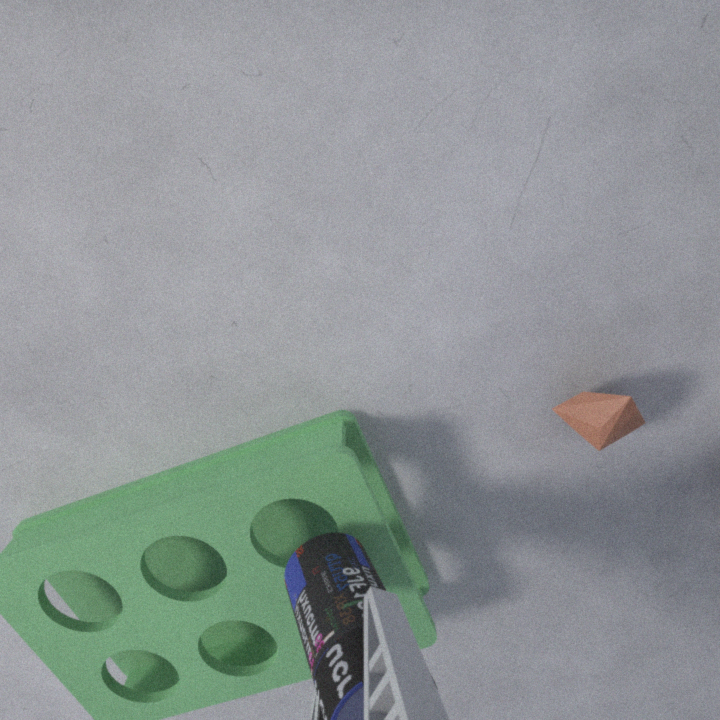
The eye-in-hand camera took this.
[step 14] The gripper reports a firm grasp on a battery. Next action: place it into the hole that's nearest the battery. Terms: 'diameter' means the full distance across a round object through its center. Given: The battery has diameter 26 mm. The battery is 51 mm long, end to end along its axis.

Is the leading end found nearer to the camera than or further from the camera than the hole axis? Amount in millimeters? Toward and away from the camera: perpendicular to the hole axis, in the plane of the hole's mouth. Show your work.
Leading end at [326, 568], hole at [294, 534]
Gap along the axis ≈ 6.3 mm
Pushed straight in, it lands at [327, 553]
Its miss has a component of 15.2 px further from the camera
Scale that way ≈ 2.5 px/mm
Offset = 15.2 / 2.5 = 6.1 mm
=> further, 6.1 mm

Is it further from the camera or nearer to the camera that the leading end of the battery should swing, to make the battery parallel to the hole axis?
nearer

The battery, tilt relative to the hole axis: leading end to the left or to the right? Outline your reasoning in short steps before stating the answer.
Leading end at [326, 568]
30 mm back along its center line: [357, 645]
If it were straight, that would be at [319, 657]
The difference has a component of 35.8 px to the right
At about 3.92 px/mm, that's 35.8 / 3.92 = 9.1 mm
Its tail end leans asin(9.1 / 30) = 18° that way, so its leading end points to the left
=> left

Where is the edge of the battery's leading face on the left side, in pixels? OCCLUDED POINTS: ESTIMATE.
[284, 573]

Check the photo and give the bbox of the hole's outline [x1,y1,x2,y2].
[249, 498, 339, 569]

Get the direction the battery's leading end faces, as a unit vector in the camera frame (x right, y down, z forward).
[-0.31, -0.30, 0.90]

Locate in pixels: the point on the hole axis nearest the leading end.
[292, 549]
